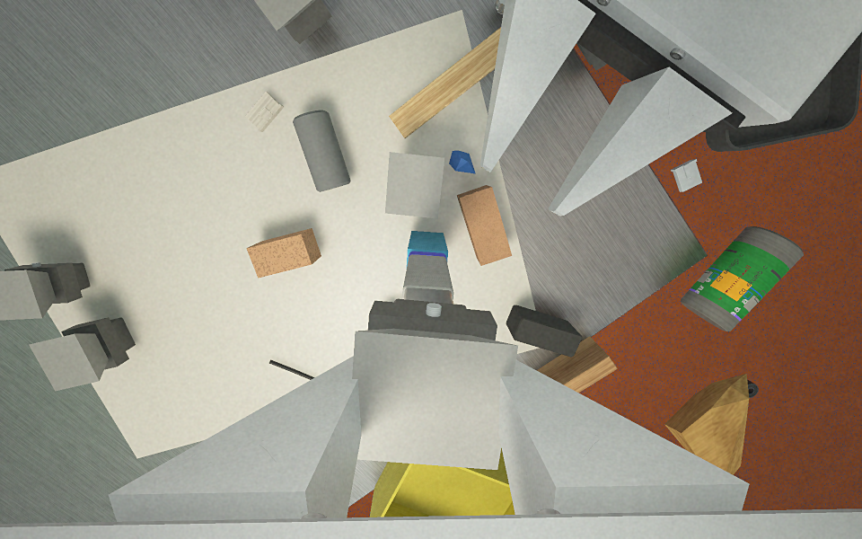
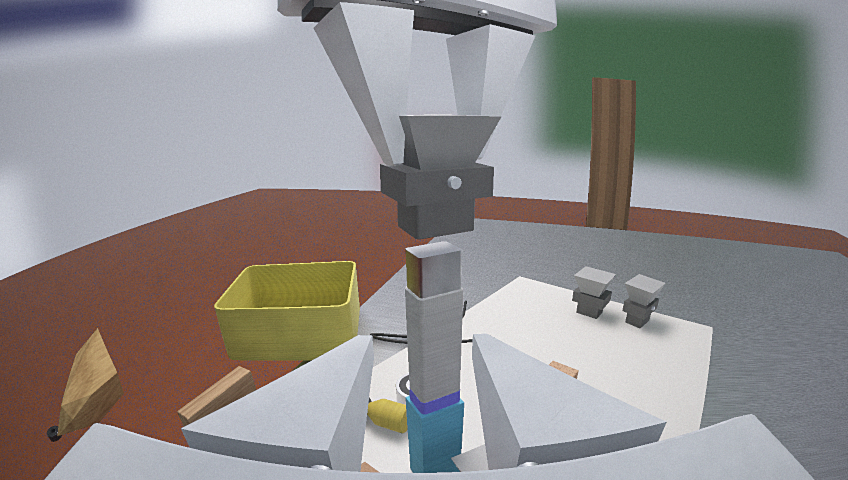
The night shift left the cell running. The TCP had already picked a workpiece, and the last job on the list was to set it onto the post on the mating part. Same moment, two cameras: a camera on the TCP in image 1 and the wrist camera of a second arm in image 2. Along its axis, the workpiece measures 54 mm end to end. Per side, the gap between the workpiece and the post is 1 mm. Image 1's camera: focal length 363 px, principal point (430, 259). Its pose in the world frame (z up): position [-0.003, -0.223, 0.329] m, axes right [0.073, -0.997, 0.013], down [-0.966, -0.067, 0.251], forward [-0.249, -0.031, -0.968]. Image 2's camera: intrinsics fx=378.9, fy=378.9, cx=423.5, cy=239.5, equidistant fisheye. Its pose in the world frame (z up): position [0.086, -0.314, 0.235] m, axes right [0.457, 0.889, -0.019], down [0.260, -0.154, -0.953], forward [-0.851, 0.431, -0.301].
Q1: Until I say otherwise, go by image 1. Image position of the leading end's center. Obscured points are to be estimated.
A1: (427, 327)
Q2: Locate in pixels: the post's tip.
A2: (427, 321)
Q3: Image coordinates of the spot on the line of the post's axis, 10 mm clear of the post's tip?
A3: (427, 331)
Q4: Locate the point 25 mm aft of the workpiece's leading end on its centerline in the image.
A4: (428, 355)
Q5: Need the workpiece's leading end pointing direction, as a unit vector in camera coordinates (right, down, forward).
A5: [-0.02, -0.22, 0.98]
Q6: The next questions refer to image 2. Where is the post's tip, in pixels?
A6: (433, 249)
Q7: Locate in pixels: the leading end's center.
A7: (435, 228)
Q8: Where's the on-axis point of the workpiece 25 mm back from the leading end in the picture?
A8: (435, 177)
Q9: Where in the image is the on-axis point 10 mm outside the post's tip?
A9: (433, 229)
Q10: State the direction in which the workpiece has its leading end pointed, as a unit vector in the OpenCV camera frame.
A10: [0.00, 0.94, 0.33]
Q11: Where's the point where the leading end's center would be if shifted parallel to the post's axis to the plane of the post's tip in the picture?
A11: (435, 250)
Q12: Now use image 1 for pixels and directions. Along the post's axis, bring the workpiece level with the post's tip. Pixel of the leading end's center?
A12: (427, 317)
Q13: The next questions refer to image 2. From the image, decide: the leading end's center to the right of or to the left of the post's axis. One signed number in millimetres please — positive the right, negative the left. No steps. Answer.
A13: +1.1
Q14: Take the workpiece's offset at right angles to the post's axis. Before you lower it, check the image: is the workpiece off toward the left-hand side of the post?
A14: No
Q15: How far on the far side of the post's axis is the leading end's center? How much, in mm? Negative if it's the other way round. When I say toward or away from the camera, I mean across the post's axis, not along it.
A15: -1.9
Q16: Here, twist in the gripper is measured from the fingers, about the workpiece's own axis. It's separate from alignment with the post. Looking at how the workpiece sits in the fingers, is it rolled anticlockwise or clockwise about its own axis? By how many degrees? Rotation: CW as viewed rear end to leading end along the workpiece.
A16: Clockwise, 7 degrees
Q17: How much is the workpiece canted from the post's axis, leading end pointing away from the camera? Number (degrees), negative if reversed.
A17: +2
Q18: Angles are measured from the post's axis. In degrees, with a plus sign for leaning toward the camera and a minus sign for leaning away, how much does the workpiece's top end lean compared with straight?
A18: +2°
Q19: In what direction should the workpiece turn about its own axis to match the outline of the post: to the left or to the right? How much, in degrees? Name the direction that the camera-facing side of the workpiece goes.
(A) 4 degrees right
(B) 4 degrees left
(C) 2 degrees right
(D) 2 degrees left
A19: C
